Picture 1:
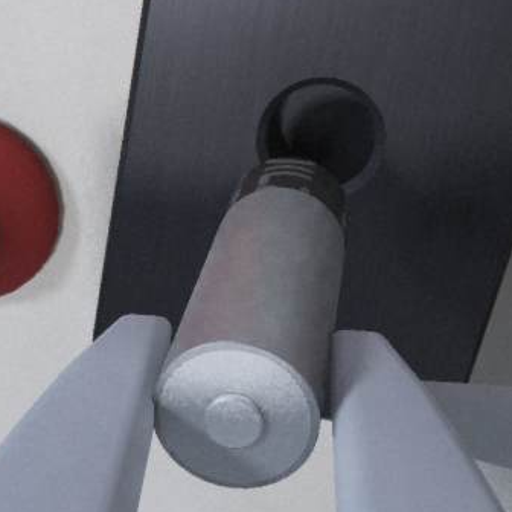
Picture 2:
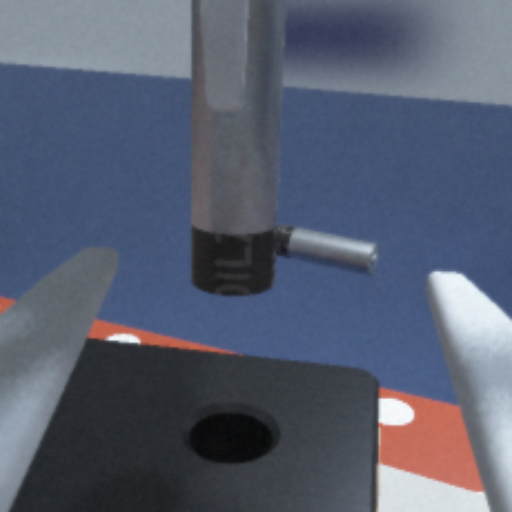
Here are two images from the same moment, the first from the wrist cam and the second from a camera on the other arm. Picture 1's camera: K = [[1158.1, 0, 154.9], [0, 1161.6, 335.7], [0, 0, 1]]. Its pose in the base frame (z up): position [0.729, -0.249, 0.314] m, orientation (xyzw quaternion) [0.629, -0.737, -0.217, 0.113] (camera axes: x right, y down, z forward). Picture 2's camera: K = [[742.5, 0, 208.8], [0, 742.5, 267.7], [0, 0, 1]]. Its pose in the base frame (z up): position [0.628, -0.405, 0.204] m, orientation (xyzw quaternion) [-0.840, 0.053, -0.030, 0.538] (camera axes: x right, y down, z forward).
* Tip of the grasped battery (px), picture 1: (289, 214)
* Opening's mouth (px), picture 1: (320, 141)
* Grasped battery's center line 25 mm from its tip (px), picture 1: (273, 271)
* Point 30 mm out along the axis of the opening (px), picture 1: (323, 192)
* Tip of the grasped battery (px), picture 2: (232, 282)
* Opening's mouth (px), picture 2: (230, 431)
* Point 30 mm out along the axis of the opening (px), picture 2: (231, 333)
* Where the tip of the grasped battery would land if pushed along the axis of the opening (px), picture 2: (231, 417)
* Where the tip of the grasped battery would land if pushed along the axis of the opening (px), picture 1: (290, 139)
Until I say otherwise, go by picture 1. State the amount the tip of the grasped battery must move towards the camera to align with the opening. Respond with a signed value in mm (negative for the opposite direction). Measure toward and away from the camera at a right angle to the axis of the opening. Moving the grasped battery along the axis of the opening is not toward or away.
-0.6
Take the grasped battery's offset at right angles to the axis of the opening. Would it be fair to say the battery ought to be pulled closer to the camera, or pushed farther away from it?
pushed
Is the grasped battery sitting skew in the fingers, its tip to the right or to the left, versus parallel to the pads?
Right
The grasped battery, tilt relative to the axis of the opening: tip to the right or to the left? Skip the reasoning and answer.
Right
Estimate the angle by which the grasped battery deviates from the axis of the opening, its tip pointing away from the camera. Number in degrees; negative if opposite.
+1
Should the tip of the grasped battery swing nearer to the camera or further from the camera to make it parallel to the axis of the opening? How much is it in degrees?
1° nearer
